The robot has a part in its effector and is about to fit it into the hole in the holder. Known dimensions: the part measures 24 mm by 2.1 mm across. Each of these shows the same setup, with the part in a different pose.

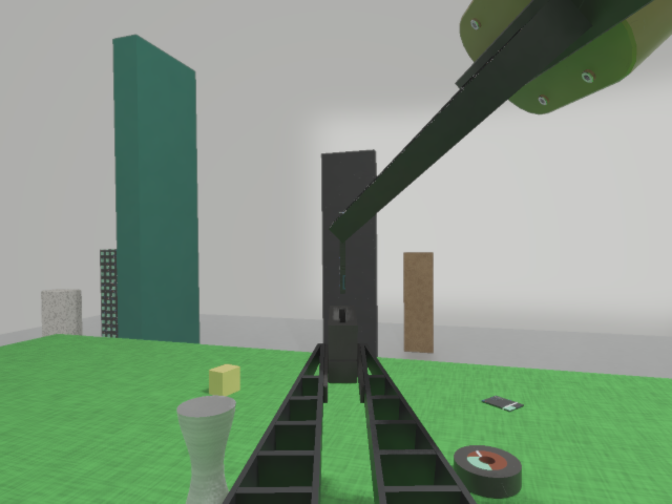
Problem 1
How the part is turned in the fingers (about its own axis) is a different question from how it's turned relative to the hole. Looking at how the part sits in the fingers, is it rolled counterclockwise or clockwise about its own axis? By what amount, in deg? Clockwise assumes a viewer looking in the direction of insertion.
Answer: 0 deg

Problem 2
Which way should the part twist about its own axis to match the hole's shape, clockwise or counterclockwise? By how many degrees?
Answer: 0 deg
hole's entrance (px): x=342, y=314
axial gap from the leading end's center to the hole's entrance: 11.7 mm

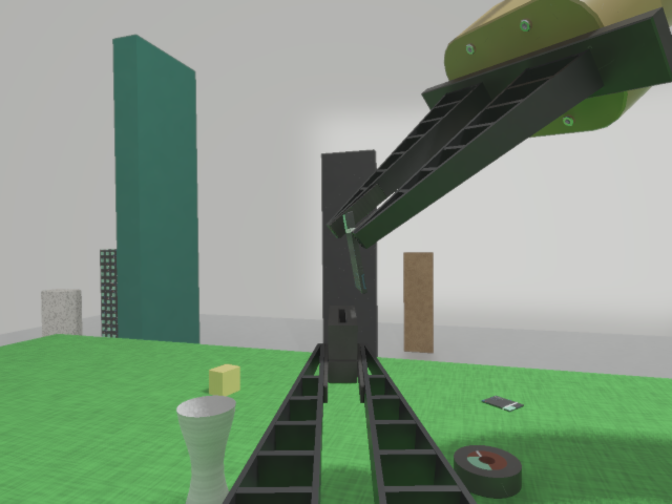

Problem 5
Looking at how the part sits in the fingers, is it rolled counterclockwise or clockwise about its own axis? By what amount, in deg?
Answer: clockwise, 16 deg

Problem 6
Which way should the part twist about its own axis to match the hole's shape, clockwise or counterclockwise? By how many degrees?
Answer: clockwise, 4 deg
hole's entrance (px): x=342, y=314
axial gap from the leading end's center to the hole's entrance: 11.7 mm
